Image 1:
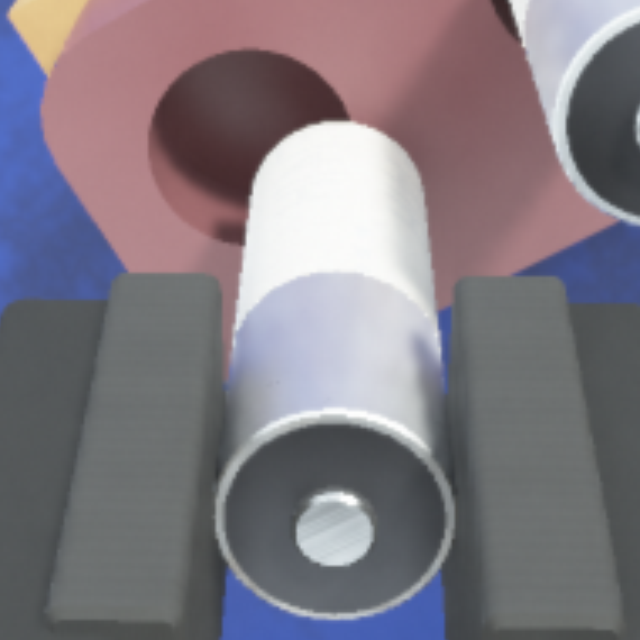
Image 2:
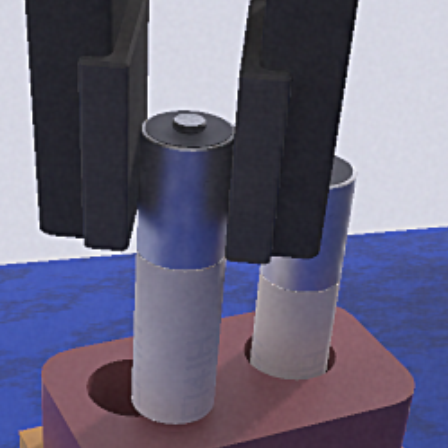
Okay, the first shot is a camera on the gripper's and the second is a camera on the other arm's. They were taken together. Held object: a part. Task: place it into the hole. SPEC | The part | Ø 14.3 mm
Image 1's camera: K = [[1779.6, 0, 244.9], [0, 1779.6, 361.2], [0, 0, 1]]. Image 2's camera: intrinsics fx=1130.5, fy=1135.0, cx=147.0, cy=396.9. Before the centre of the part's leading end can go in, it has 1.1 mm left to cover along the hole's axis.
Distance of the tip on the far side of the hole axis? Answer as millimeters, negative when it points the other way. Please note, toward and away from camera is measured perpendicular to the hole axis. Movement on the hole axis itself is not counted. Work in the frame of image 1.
3.7

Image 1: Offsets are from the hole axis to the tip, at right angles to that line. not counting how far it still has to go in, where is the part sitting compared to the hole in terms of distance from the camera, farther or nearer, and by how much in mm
farther, 3.7 mm

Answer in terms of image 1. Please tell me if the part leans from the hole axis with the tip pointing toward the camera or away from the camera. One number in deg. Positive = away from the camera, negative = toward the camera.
0

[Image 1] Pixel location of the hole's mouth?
[251, 150]

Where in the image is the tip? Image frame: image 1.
[337, 202]

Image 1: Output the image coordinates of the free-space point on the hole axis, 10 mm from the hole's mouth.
[245, 194]

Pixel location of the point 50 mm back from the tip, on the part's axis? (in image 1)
[334, 521]

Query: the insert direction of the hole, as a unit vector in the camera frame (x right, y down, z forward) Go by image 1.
[0.05, -0.45, 0.89]

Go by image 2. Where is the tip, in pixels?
[172, 400]

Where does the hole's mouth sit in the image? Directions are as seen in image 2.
[134, 387]

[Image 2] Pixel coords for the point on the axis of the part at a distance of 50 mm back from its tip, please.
[188, 127]

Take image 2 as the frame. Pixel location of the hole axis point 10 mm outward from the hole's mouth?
[136, 340]

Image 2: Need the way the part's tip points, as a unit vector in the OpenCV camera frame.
[-0.03, 0.80, 0.60]

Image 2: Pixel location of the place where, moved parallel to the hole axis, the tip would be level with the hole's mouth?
[172, 405]

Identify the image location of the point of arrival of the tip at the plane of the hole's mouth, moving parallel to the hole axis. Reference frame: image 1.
[337, 198]
